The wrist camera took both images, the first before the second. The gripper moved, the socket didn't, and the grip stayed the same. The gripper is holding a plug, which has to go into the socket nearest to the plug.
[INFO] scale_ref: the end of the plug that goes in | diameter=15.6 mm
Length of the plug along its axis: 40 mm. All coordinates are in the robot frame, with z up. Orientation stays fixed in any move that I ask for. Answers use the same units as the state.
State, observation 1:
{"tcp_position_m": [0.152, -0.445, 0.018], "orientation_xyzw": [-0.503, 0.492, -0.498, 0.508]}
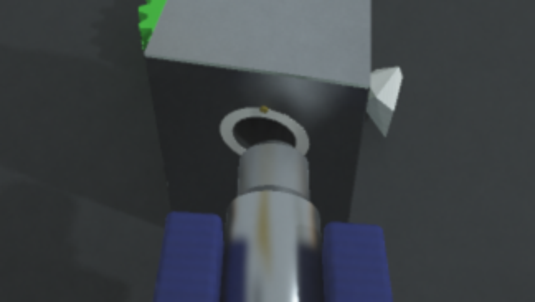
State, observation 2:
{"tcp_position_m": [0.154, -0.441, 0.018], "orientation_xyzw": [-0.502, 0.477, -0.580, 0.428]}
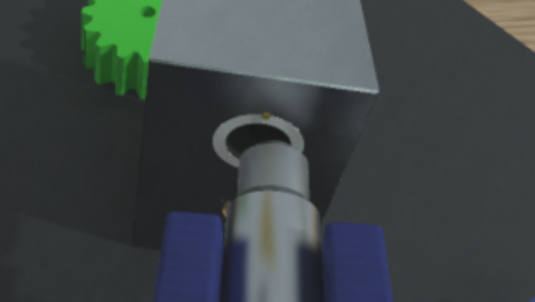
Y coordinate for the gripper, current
-0.441
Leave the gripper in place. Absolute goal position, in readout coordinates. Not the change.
[0.154, -0.441, 0.018]
